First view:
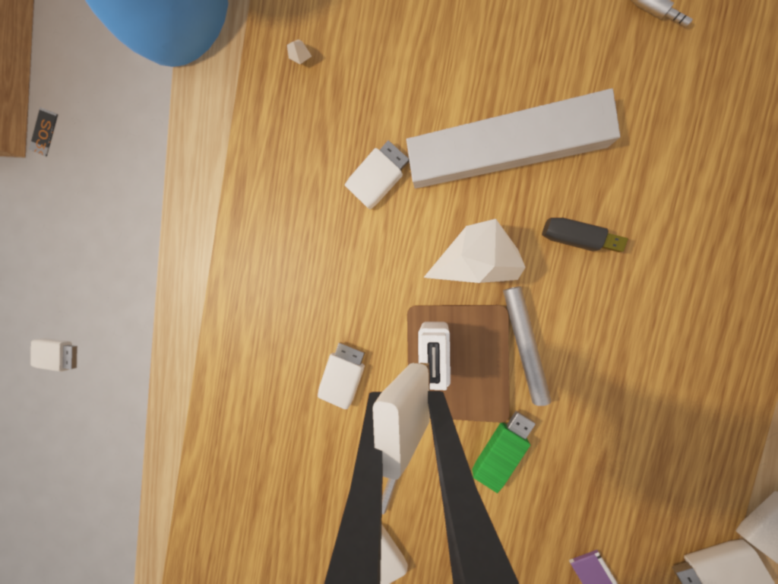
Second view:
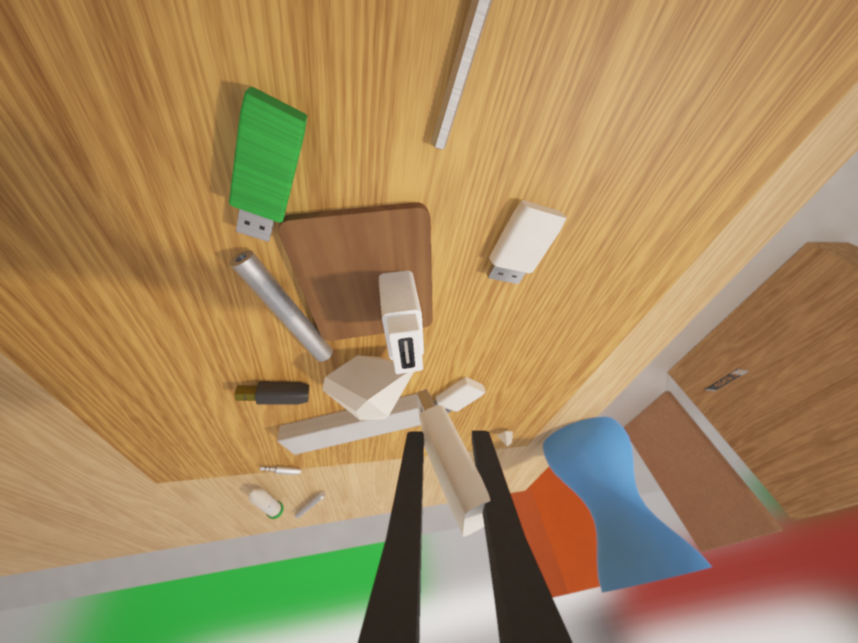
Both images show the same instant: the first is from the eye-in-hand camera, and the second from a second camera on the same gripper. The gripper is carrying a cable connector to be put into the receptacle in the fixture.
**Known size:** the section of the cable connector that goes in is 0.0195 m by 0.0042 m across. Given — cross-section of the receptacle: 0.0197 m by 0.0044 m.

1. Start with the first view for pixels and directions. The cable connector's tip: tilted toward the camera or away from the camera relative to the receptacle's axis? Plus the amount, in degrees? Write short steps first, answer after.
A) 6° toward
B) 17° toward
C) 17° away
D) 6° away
Tip at (425,384)
30 mm back along its center line: (400,421)
If it were straight, that would be at (420,417)
The difference has a component of 9.0 px away from the camera
At about 3.0 px/mm, that's 9.0 / 3.0 = 3.0 mm
Its back end leans asin(3.0 / 30) = 6° that way, so its tip points toward the camera
=> A

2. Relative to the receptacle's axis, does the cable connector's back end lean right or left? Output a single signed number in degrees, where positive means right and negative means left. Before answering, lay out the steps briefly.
Tip at (425,384)
30 mm back along its center line: (400,421)
If it were straight, that would be at (420,417)
The difference has a component of 19.8 px left
At about 3.08 px/mm, that's 19.8 / 3.08 = 6.4 mm
Its back end leans asin(6.4 / 30) = 12° that way, so its tip points right
=> -12

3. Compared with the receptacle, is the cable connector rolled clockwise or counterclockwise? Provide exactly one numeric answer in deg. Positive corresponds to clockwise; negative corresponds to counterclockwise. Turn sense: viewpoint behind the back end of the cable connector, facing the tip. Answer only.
0

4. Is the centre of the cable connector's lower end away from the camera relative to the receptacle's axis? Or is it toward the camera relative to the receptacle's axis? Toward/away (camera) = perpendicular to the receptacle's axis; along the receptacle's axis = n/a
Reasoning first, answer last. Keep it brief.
The first view: tip at (425,384), receptacle at (433,362)
The second view: tip at (423,405), receptacle at (407,354)
Let g be the gap along the axis, d the offset away from the first view's camera, and s the offset to the right in the first view
s ≈ -2.7 mm
In the first view it looks 9.5 mm out along the axis: 0.27 g + 0.96 d + 0.03 s = 9.5
In the second view it looks 20.0 mm out along the axis: 0.78 g - 0.62 d - 0.09 s = 20.0
Solving: g = 27.2 mm, d = 2.3 mm
=> away

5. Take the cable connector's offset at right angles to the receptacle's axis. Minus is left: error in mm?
-2.7 mm

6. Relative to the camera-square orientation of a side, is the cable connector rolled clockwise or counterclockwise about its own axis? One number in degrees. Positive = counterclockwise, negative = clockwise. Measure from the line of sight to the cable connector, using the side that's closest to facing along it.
+33

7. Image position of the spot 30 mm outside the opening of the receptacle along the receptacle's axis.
(432,382)

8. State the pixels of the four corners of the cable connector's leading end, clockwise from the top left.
(419,362), (429,362), (430,407), (421,405)

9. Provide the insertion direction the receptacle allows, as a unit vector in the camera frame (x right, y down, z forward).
[0.17, -0.02, 0.98]

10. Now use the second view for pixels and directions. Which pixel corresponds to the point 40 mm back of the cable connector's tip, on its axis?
(474,515)

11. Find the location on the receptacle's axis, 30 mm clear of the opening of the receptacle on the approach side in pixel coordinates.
(416,416)

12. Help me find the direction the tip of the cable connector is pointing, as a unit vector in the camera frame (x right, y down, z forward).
[-0.39, -0.60, 0.70]

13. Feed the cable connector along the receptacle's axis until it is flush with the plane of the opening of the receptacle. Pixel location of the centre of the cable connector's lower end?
(413,350)

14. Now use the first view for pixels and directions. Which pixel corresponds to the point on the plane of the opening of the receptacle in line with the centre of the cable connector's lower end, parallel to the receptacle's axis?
(428,366)

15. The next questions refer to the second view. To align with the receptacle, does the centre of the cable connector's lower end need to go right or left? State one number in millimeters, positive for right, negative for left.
-3.1

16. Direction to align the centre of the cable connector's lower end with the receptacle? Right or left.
left
